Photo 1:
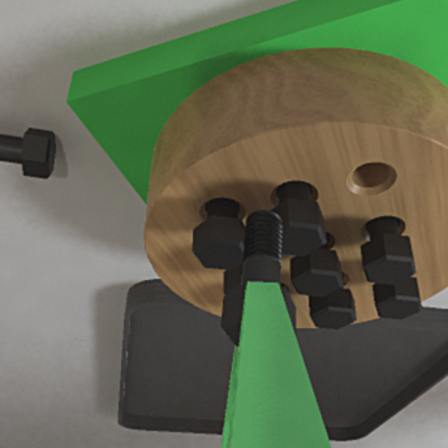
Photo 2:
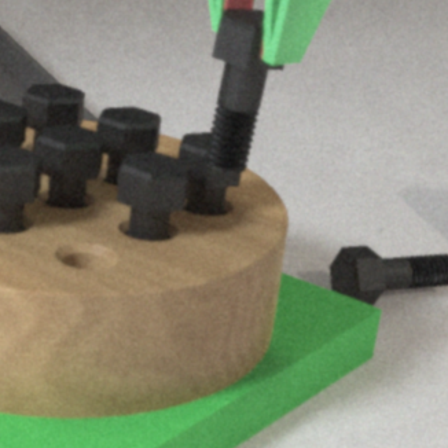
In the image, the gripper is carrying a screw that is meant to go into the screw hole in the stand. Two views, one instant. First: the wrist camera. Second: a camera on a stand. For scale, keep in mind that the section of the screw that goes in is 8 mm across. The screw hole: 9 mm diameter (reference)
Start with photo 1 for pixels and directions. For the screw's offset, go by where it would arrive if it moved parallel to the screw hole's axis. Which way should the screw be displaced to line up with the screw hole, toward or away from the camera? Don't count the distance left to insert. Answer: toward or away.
away
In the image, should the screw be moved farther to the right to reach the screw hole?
Yes
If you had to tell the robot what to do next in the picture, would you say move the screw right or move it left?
I'd say move it right.
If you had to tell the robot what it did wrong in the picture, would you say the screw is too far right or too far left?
I'd say it's too far left.
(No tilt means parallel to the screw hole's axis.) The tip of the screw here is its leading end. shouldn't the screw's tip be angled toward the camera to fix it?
yes
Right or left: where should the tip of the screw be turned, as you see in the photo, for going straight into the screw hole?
left
